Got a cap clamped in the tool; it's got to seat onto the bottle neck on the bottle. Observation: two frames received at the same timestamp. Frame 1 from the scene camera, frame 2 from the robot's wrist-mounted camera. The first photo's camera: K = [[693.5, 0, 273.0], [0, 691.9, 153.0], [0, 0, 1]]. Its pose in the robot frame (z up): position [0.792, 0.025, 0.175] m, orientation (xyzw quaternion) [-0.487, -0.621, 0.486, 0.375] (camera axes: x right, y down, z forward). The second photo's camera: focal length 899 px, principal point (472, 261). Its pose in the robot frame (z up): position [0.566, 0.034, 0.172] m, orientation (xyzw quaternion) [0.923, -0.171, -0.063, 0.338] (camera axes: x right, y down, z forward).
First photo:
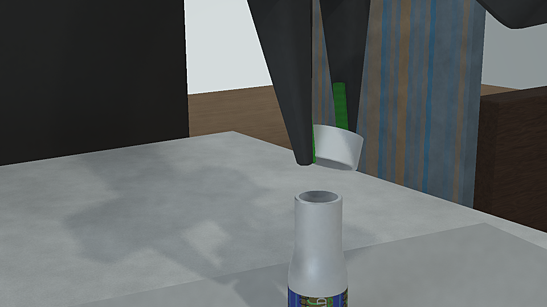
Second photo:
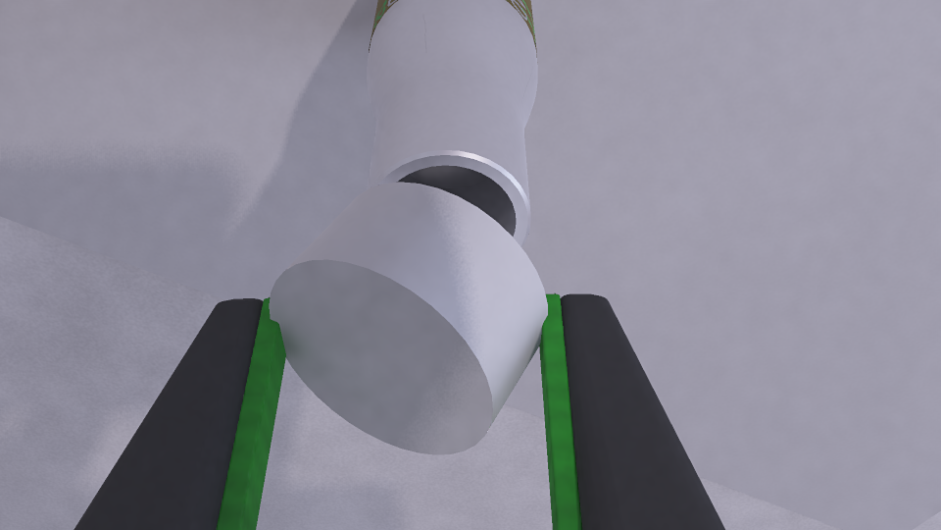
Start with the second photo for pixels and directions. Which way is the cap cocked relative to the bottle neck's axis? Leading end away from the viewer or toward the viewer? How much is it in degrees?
toward, 3 degrees

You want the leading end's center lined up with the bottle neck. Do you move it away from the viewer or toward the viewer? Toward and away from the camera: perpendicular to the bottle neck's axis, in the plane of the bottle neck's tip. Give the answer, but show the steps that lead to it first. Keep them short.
The second photo: leading end at (441, 280), bottle neck at (447, 222)
The first photo: leading end at (327, 163), bottle neck at (318, 196)
Let g be the gap along the axis, d the offset away from the second photo's camera, and s the offset to the right in the second photo
s ≈ -0.4 mm
In the second photo it looks 5.5 mm out along the axis: 0.61 g + 0.79 d = 5.5
In the first photo it looks 12.5 mm out along the axis: 0.95 g + 0.17 d - 0.25 s = 12.5
Solving: g = 13.7 mm, d = -3.6 mm
Answer: away

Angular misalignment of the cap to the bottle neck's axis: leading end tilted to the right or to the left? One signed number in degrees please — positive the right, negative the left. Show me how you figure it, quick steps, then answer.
Leading end at (441, 280)
10 mm back along its center line: (387, 349)
If it were straight, that would be at (438, 356)
The difference has a component of 51.2 px to the left
At about 11.43 px/mm, that's 51.2 / 11.43 = 4.5 mm
Its tail end leans asin(4.5 / 10) = 27° that way, so its leading end points to the right
Answer: +27

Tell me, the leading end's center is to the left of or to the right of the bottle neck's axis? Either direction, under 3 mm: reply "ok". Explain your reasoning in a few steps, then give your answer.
Leading end at (441, 280), bottle neck at (447, 222)
Gap along the axis ≈ 13.7 mm
Pushed straight on, it lands at (444, 195)
Its miss has a component of 3.6 px to the left
Scale that way ≈ 9.22 px/mm
Offset = 3.6 / 9.22 = 0.4 mm
Answer: ok

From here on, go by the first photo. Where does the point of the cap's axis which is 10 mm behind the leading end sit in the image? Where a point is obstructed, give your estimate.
(333, 137)

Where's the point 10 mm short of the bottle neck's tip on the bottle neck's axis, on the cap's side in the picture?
(318, 171)

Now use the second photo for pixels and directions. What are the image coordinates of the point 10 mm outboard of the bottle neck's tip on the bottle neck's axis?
(445, 283)

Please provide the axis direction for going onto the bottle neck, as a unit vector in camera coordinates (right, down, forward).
[0.00, -0.65, 0.76]

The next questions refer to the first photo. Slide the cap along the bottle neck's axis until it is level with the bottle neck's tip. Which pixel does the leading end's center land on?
(327, 198)

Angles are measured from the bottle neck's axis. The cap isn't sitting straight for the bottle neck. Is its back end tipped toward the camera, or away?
Away

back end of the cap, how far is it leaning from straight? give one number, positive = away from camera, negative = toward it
+24°

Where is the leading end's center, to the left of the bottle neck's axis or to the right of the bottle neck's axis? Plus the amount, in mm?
right, 3.3 mm

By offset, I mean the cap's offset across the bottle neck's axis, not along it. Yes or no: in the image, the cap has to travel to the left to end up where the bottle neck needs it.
Yes
